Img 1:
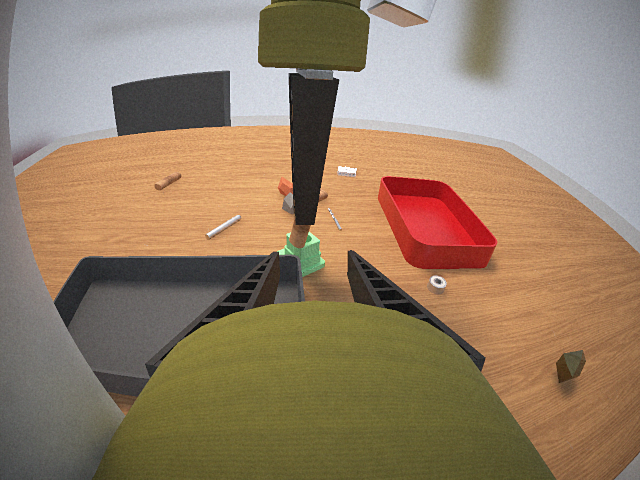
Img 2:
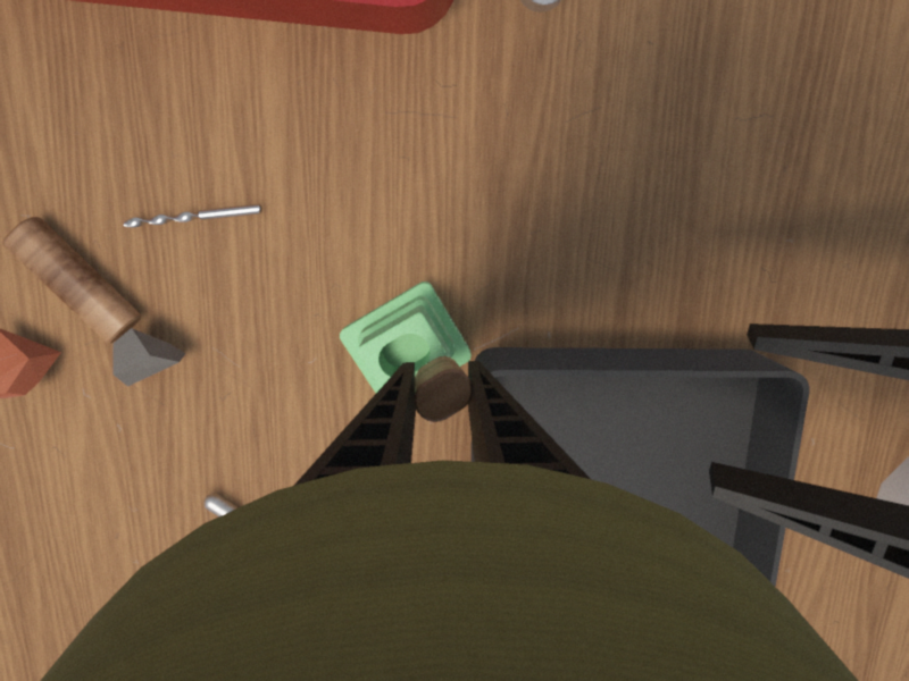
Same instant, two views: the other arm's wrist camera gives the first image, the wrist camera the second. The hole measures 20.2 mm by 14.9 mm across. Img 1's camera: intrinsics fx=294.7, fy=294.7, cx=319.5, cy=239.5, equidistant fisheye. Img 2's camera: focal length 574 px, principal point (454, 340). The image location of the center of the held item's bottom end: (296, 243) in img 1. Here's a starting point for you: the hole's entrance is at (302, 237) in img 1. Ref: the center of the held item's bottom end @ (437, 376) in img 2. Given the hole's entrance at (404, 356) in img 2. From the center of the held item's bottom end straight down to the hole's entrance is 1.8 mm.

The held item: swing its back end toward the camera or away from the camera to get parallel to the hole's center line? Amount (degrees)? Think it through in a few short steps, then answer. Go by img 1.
Leading end at (296, 243)
20 mm back along its center line: (301, 226)
If it were straight, that would be at (297, 225)
The difference has a component of 0.2 px toward the camera
At about 0.58 px/mm, that's 0.2 / 0.58 = 0.3 mm
Its back end leans asin(0.3 / 20) = 1° that way, so its leading end points away from the camera
Final answer: Away, 1 degree
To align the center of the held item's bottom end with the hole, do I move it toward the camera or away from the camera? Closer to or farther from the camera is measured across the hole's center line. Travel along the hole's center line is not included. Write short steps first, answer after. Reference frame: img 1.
Img 1: leading end at (296, 243), hole at (302, 237)
Img 2: leading end at (437, 376), hole at (404, 356)
Let g be the gap along the axis, d the offset away from img 1's camera, and s the offset to the right in img 1
s ≈ -6.1 mm
In img 1 it looks -6.0 mm out along the axis: 0.82 g + 0.57 d + 0.01 s = -6.0
In img 2 it looks 13.8 mm across the axis (right is positive): -0.99 d - 0.13 s = 13.8
Solving: g = 1.9 mm, d = -13.1 mm
Final answer: Away
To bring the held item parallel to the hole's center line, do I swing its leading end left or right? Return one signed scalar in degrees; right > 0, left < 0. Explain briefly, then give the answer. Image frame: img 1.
Leading end at (296, 243)
20 mm back along its center line: (301, 226)
If it were straight, that would be at (297, 225)
The difference has a component of 4.4 px right
At about 1.08 px/mm, that's 4.4 / 1.08 = 4.1 mm
Its back end leans asin(4.1 / 20) = 12° that way, so its leading end points left
Final answer: 12
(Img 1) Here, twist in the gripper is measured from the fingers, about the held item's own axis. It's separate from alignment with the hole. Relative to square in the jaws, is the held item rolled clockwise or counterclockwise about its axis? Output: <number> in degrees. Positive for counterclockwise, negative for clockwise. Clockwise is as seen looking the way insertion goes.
31
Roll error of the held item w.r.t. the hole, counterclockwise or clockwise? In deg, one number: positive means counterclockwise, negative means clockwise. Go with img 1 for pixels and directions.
1
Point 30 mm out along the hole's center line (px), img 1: (304, 211)
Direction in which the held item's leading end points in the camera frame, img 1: [-0.27, 0.78, 0.56]
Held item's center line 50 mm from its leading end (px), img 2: (443, 394)
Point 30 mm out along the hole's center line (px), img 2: (398, 381)
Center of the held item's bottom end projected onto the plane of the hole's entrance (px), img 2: (437, 374)
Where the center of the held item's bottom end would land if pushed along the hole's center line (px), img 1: (296, 244)
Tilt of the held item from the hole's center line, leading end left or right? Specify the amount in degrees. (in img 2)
Left, 1 degree
